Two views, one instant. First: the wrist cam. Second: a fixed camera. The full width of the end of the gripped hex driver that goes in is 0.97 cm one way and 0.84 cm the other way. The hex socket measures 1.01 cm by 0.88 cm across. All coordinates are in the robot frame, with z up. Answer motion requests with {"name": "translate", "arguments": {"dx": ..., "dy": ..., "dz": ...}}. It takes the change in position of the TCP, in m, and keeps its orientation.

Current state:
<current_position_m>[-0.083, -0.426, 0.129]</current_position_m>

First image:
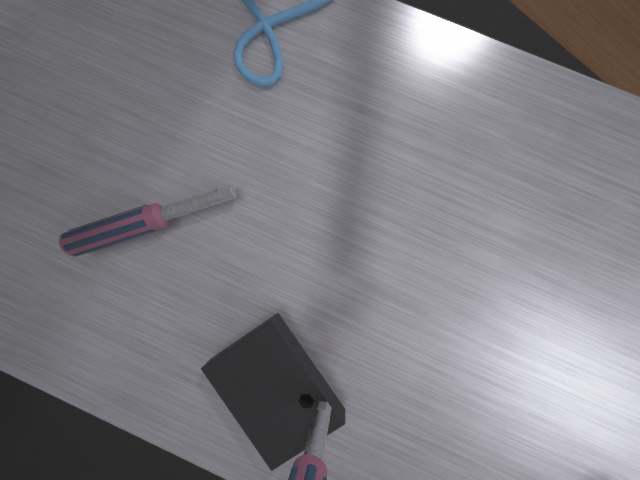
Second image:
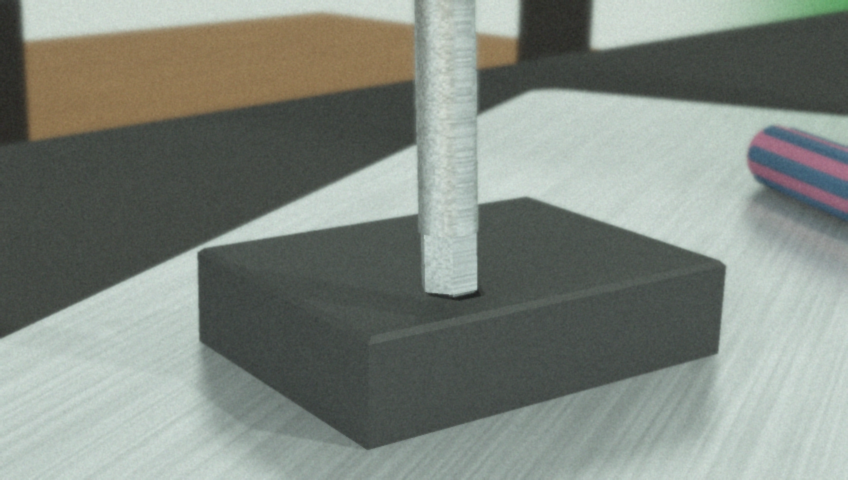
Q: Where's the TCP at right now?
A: [-0.083, -0.426, 0.129]

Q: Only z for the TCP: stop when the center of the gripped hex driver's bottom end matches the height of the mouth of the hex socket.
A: {"name": "translate", "arguments": {"dx": 0.000, "dy": 0.000, "dz": -0.004}}
